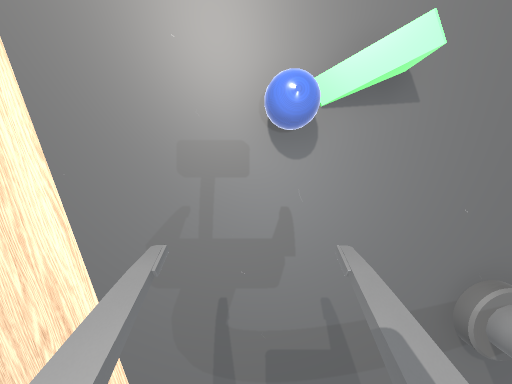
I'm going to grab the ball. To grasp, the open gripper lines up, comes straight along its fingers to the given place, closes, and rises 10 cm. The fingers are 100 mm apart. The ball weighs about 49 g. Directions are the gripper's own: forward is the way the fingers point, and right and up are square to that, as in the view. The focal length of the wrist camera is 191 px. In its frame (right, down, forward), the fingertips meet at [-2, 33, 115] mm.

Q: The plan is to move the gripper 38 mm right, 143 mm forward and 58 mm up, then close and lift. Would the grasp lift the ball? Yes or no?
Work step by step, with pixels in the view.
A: Open fingertips: [241, 99] and [337, 101]
Their height above the table: 14 mm
Way in: clear.
The fingers overlap it by 40 mm from their tips.
Width at the pads: 53 mm
Once gripped, the pads press on it head-on.
Weight: about 49 g
Center of mass: [291, 100]
The pads can hold that.
Answer: Yes

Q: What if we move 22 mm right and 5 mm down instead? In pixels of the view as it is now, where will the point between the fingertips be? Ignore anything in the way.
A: [288, 252]

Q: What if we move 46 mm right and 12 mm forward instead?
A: [322, 233]

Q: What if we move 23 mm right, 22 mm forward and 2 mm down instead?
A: [284, 224]
